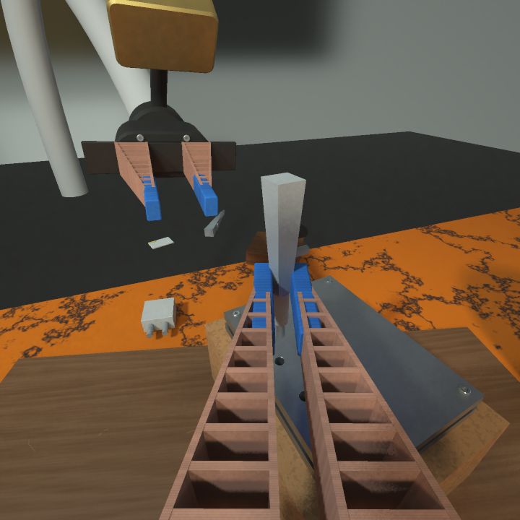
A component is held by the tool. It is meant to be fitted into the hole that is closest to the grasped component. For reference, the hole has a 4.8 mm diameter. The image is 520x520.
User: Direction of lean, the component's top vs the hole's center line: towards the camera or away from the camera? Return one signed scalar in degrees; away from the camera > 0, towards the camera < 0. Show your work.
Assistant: Tip at [280, 334]
50 mm back along its center line: [281, 235]
If it were straight, that would be at [283, 236]
The difference has a component of 1.4 px away from the camera
At about 1.26 px/mm, that's 1.4 / 1.26 = 1.1 mm
Its top leans asin(1.1 / 50) = 1° that way, so its tip points towards the camera
Final answer: +1
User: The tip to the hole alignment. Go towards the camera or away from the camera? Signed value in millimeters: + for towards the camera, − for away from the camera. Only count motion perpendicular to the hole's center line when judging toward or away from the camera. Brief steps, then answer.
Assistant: Tip at [280, 334], hole at [279, 361]
Gap along the axis ≈ 15.7 mm
Pushed straight in, it lands at [279, 358]
Its miss has a component of 3.0 px away from the camera
Scale that way ≈ 1.7 px/mm
Offset = 3.0 / 1.7 = 1.8 mm
Final answer: +1.8
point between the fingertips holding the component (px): [280, 273]
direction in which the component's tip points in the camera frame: [0.02, 0.86, 0.51]
